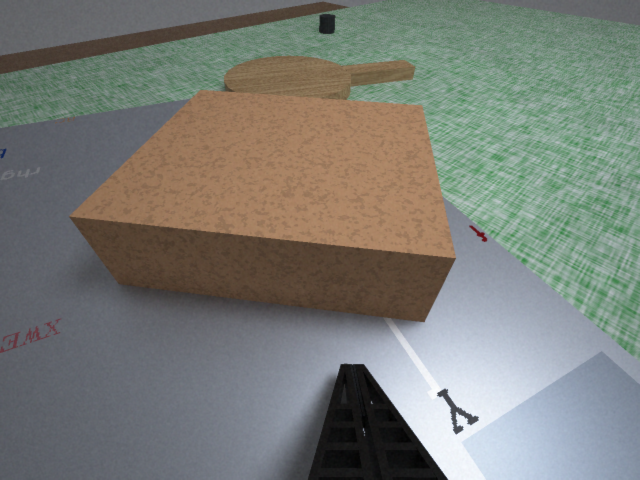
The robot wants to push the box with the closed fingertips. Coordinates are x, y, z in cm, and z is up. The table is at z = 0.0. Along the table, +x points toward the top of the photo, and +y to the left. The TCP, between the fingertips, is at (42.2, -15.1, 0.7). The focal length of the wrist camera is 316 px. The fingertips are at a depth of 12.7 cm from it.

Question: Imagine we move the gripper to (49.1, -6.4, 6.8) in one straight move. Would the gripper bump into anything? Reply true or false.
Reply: true
